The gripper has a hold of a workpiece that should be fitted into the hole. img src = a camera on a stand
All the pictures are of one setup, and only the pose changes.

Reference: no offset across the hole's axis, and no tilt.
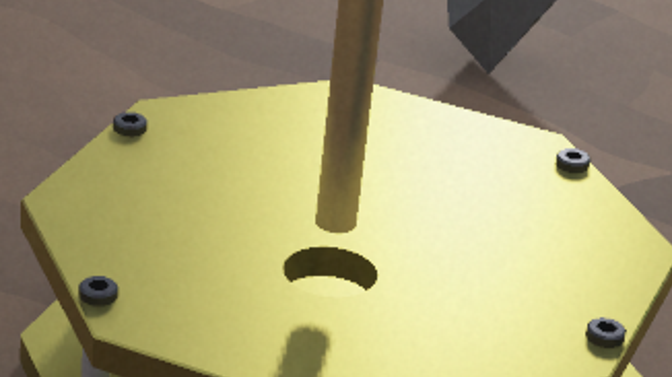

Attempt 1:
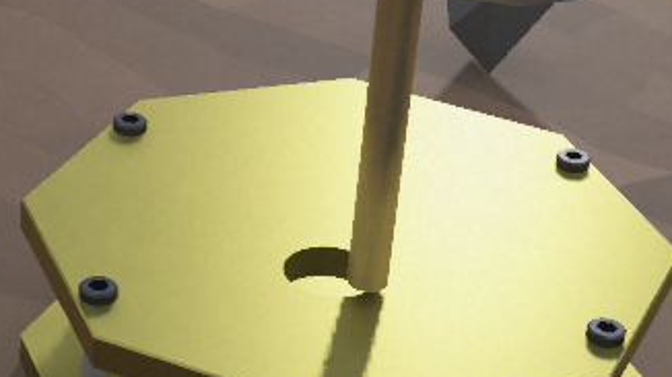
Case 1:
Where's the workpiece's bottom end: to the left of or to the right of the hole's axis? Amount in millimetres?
6.6 mm right
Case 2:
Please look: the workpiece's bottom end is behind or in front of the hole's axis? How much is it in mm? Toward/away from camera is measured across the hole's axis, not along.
3.8 mm in front
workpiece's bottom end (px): (367, 280)

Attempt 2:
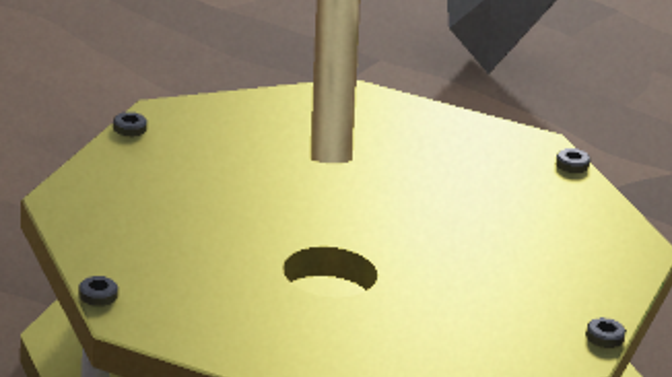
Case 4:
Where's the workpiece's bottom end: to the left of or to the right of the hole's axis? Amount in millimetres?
2.0 mm left
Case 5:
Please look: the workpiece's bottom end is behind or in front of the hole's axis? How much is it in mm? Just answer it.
0.5 mm in front
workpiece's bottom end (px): (331, 158)

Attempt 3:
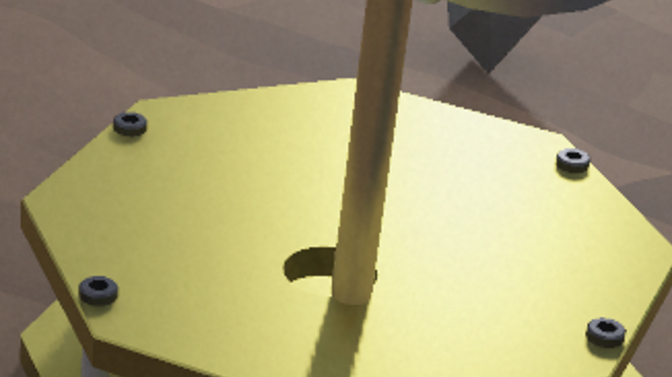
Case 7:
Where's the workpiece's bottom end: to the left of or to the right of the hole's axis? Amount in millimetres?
4.1 mm right
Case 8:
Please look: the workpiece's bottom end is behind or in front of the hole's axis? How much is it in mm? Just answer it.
6.8 mm in front
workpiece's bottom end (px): (351, 293)

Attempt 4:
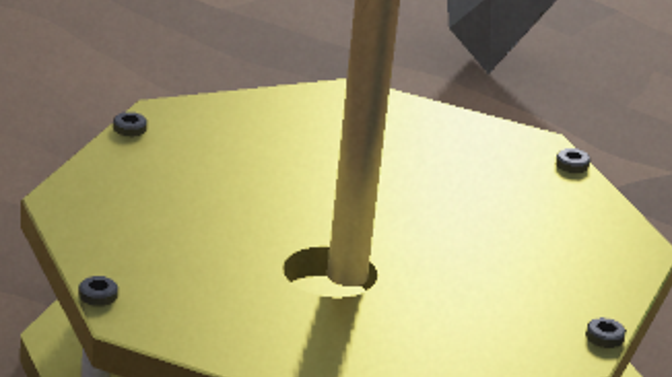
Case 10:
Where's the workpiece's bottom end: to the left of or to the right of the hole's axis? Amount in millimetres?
3.1 mm right
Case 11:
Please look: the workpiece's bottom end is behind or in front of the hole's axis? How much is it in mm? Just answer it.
1.1 mm in front
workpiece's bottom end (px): (347, 275)

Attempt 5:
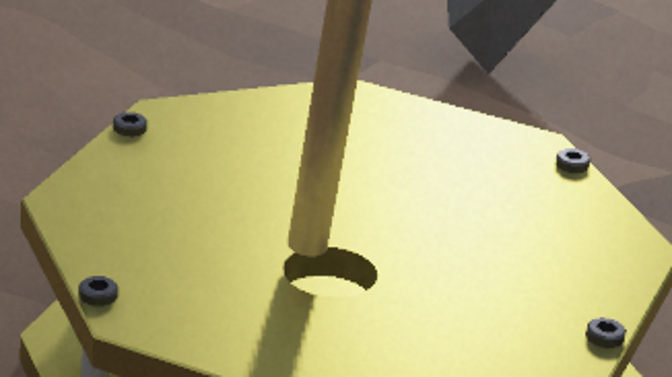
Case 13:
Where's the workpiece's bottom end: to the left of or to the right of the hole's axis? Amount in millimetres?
4.5 mm left
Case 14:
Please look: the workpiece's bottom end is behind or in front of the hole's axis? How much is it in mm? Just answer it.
2.4 mm behind
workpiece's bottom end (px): (307, 244)

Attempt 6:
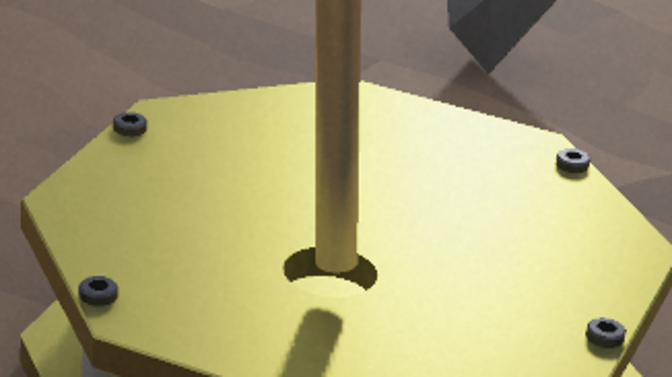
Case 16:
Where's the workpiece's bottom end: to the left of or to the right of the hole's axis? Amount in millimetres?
0.9 mm right
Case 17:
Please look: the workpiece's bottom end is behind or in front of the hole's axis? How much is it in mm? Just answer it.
5.0 mm in front
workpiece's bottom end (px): (336, 262)

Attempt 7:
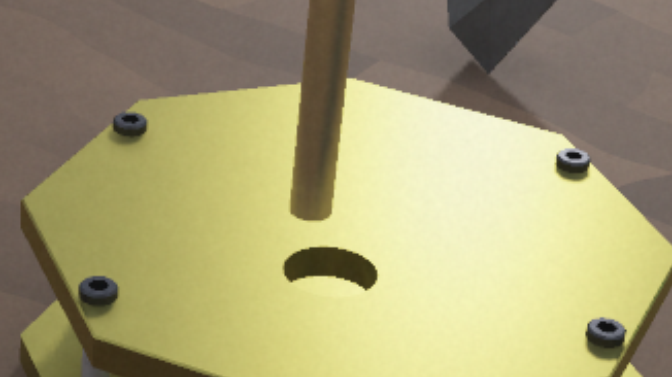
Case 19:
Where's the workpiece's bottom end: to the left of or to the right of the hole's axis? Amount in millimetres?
4.5 mm left
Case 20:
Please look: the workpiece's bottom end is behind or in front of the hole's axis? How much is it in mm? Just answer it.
7.0 mm in front
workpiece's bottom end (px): (310, 210)
